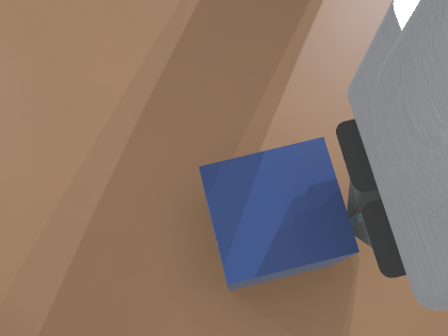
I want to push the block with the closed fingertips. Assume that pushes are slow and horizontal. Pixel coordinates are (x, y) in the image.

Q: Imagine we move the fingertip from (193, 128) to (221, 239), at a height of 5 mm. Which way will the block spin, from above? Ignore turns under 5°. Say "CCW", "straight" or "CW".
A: CCW
